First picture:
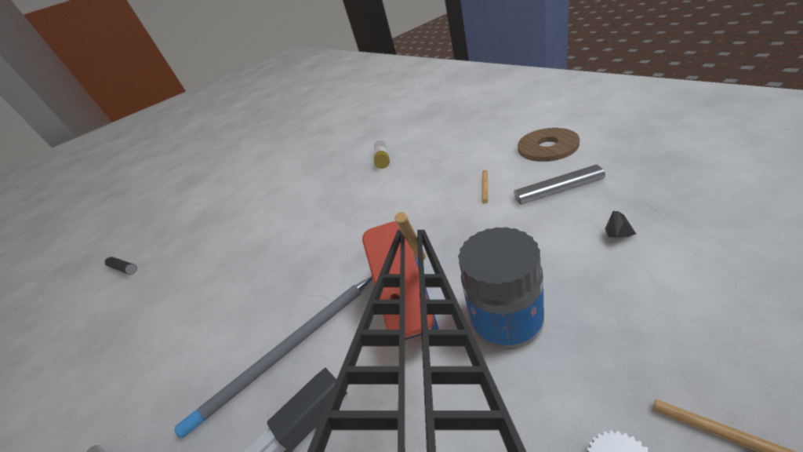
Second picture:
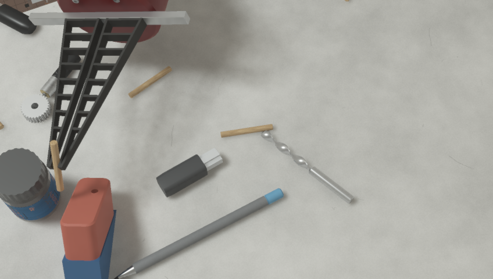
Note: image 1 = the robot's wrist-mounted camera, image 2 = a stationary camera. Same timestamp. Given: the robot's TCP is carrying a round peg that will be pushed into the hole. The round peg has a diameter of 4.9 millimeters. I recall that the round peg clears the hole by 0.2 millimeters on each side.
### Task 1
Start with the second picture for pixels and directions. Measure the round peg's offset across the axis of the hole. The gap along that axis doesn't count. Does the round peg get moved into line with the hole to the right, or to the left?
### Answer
right
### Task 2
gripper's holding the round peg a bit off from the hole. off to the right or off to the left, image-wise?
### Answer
to the left
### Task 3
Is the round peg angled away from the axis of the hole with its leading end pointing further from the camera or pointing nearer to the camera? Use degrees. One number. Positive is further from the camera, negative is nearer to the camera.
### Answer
10.9
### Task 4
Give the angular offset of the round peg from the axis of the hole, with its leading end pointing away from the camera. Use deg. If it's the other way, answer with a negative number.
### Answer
10.9
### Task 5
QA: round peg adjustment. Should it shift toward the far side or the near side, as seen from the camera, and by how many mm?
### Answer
Far side, 7.5 mm
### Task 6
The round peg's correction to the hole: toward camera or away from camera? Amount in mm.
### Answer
Away from camera, 7.5 mm.
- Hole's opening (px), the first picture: [394, 298]
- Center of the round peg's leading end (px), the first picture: [421, 256]
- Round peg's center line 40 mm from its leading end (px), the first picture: [402, 220]
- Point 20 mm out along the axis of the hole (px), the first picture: [388, 293]
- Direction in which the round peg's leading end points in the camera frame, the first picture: [0.23, 0.42, 0.88]
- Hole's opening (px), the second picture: [94, 191]
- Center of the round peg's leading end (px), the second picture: [60, 189]
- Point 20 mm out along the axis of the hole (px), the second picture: [91, 167]
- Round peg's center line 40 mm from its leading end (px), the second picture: [54, 145]
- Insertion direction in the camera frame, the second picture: [0.00, 0.87, 0.48]
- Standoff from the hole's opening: 10.4 mm
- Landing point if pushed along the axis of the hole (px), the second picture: [62, 201]
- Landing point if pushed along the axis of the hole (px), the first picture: [422, 261]
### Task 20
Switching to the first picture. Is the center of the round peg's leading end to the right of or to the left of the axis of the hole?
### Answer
Right
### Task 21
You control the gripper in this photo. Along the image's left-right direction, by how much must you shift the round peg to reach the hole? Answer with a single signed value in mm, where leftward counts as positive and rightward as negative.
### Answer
+14.6 mm
